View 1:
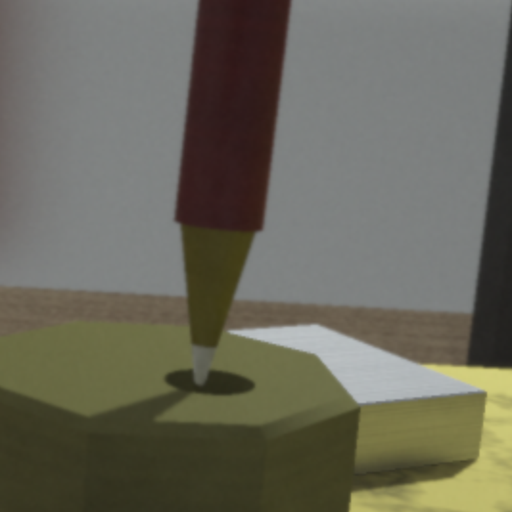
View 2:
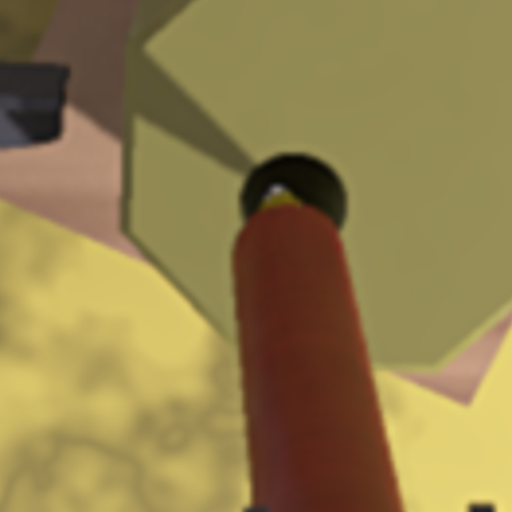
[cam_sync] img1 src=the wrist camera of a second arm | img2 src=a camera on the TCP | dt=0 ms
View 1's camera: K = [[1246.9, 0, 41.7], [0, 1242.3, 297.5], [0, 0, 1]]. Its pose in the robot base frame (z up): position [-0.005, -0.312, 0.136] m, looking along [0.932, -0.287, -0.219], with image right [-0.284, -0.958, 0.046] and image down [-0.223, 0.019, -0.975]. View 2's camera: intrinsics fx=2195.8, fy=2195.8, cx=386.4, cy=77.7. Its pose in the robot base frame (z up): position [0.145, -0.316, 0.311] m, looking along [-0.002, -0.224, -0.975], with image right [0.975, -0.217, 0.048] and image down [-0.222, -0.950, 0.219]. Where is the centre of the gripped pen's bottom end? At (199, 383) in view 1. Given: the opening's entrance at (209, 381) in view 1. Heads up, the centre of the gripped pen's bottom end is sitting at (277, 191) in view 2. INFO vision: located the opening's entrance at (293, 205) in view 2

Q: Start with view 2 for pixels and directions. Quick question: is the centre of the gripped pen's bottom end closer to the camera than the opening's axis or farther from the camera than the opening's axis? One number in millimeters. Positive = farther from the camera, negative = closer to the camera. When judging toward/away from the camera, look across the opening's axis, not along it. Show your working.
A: View 2: leading end at (277, 191), opening at (293, 205)
View 1: leading end at (199, 383), opening at (209, 381)
Let g be the gap along the axis, d the offset away from view 2's camera, and s the offset to the right in view 2
s ≈ -1.6 mm
In view 2 it looks -1.4 mm out along the axis: 0.27 g + 0.96 d + 0.01 s = -1.4
In view 1 it looks -0.3 mm out along the axis: 0.96 g + 0.06 d + 0.27 s = -0.3
Solving: g = 0.2 mm, d = -1.5 mm
Final answer: -1.5

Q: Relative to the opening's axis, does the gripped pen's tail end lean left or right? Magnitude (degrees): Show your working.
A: Leading end at (277, 191)
50 mm back along its center line: (307, 385)
If it were straight, that would be at (277, 357)
The difference has a component of 30.5 px right
At about 12.31 px/mm, that's 30.5 / 12.31 = 2.5 mm
Its tail end leans asin(2.5 / 50) = 3° that way, so its leading end points left
Final answer: Right, 3°

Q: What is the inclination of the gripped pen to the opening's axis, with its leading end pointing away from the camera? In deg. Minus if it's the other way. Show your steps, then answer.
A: Leading end at (277, 191)
50 mm back along its center line: (307, 385)
If it were straight, that would be at (277, 357)
The difference has a component of 29.0 px farther from the camera
At about 11.64 px/mm, that's 29.0 / 11.64 = 2.5 mm
Its tail end leans asin(2.5 / 50) = 3° that way, so its leading end points closer to the camera
Final answer: -3
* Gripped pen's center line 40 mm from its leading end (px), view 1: (238, 57)
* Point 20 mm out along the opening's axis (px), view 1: (221, 224)
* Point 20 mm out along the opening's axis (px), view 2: (294, 263)
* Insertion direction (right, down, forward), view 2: [-0.05, -0.22, 0.97]
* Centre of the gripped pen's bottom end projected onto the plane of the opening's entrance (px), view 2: (277, 191)
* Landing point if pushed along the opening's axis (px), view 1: (199, 385)

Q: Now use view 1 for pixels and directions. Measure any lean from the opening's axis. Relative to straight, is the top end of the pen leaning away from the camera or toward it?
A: It leans 3 degrees away from the camera.
